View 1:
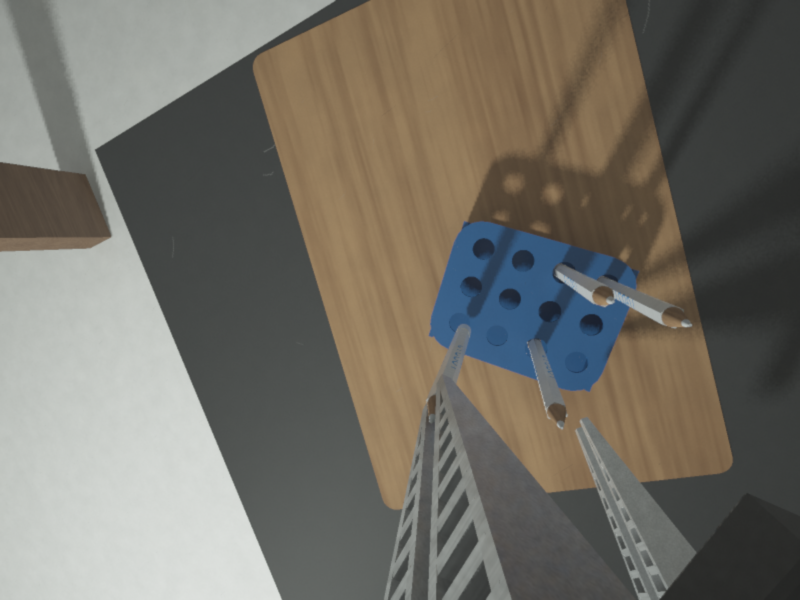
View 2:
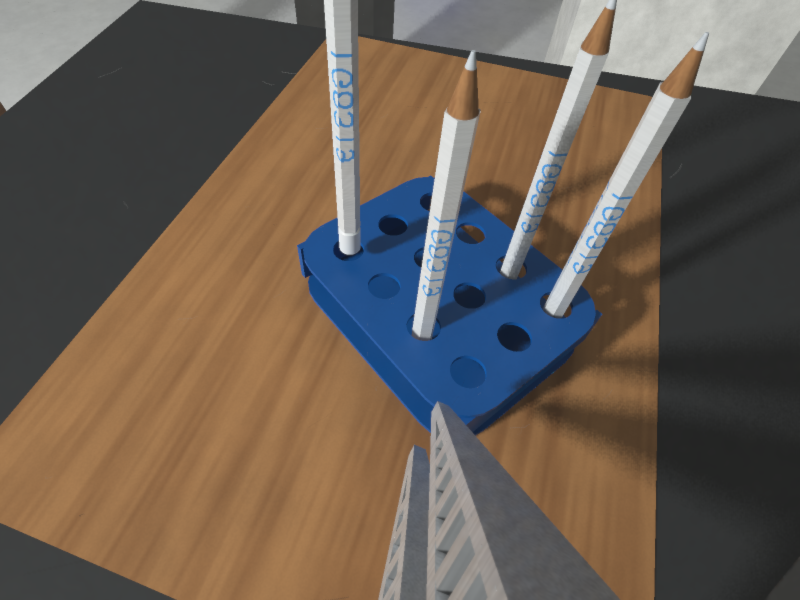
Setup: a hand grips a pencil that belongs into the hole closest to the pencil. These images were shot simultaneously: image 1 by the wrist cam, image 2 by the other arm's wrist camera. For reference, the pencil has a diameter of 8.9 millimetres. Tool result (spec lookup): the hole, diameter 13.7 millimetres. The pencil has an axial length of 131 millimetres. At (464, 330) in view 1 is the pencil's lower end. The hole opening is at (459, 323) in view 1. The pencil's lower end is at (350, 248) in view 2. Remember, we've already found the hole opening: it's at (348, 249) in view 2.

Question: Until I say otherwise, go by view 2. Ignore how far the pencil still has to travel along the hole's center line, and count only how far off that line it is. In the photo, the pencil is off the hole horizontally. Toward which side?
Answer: The right side
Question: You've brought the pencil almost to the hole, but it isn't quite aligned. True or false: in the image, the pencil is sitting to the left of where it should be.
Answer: False
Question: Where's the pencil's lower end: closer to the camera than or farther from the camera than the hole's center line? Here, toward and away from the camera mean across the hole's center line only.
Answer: closer
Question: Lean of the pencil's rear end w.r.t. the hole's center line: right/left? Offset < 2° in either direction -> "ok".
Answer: ok
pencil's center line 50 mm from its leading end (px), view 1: (456, 352)
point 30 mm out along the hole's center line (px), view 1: (454, 333)
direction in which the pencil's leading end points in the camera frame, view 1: [0.24, -0.14, 0.96]
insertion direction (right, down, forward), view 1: [0.24, -0.14, 0.96]
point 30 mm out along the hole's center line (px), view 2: (346, 197)
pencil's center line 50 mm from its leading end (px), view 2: (346, 150)
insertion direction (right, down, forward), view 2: [-0.03, 0.58, 0.82]
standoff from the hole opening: 6.1 mm
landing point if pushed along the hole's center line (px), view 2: (350, 257)
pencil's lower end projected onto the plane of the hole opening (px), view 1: (464, 328)
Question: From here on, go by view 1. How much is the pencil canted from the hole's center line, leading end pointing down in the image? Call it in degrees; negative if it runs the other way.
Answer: 0
